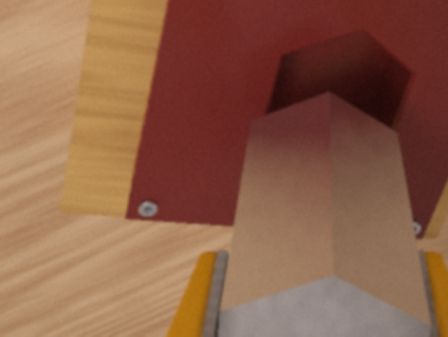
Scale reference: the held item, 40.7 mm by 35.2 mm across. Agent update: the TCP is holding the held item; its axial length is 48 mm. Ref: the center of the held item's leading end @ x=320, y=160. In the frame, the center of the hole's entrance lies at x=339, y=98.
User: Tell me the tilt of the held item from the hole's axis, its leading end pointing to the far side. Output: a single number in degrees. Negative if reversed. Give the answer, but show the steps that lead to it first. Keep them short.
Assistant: Leading end at x=320, y=160
30 mm back along its center line: x=320, y=266
If it were straight, that would be at x=344, y=265
The difference has a component of 4.3 px to the near side
At about 3.47 px/mm, that's 4.3 / 3.47 = 1.2 mm
Its rear end leans asin(1.2 / 30) = 2° that way, so its leading end points to the far side
Answer: 2
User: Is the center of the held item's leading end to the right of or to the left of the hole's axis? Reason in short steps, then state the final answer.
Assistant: Leading end at x=320, y=160, hole at x=339, y=98
Gap along the axis ≈ 16.5 mm
Pushed straight in, it lands at x=310, y=117
Its miss has a component of 33.3 px left
Scale that way ≈ 3.7 px/mm
Offset = 33.3 / 3.7 = 9.0 mm
Answer: Left
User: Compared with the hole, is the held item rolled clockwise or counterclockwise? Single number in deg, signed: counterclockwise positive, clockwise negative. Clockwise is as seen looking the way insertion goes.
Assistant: 9
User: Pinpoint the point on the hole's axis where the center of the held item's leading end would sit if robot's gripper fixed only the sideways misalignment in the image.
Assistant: x=352, y=139
